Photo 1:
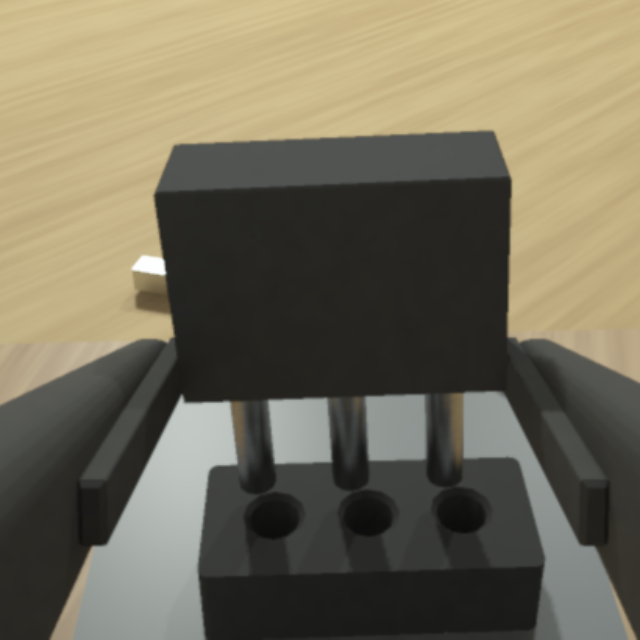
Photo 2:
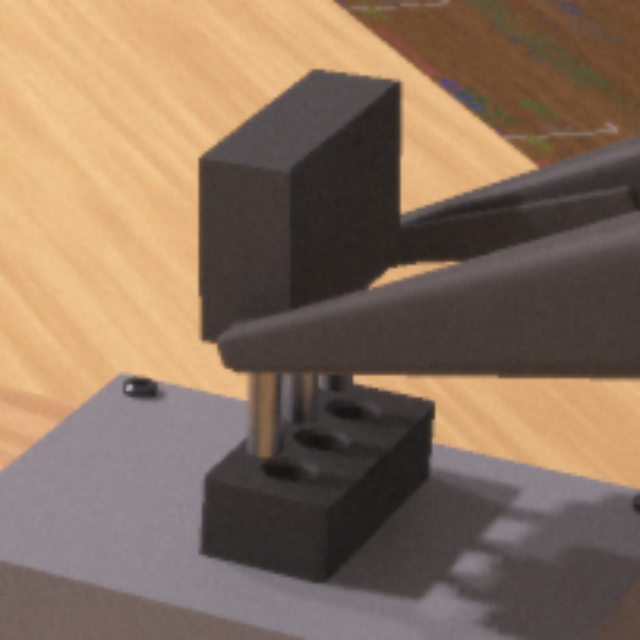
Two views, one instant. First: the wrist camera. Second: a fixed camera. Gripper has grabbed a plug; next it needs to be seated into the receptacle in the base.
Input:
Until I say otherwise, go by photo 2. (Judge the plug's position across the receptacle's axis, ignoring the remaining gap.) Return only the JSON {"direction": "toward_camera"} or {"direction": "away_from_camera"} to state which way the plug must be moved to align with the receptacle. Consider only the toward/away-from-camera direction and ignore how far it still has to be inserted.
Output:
{"direction": "away_from_camera"}
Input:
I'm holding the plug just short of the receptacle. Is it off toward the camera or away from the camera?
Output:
It's off toward the camera.
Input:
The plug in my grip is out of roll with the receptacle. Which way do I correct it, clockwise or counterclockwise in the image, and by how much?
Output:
Counterclockwise, by 2°.
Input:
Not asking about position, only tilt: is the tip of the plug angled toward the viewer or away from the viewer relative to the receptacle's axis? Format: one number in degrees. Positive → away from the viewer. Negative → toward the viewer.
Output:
1
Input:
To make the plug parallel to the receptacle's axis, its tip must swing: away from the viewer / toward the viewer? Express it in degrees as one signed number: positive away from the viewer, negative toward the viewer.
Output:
-1
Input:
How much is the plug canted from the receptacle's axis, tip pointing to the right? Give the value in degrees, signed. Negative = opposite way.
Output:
4
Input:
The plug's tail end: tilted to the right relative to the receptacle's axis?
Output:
No
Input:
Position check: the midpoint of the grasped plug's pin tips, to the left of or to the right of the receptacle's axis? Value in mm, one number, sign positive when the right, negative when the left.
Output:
-3.0
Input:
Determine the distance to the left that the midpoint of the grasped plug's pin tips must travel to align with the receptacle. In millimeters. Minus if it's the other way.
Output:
-3.0
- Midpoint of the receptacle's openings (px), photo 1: (368, 512)
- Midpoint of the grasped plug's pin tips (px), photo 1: (351, 477)
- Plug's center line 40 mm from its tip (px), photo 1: (334, 199)
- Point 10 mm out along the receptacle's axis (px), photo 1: (369, 454)
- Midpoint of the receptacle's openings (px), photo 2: (322, 439)
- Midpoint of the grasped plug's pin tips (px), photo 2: (301, 416)
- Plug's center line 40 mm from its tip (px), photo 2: (301, 151)
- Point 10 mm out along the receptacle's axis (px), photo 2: (327, 373)
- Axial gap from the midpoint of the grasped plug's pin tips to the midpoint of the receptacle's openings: 3.6 mm
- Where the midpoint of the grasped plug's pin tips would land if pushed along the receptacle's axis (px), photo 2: (299, 440)
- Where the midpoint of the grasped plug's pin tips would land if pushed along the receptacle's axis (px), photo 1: (351, 498)
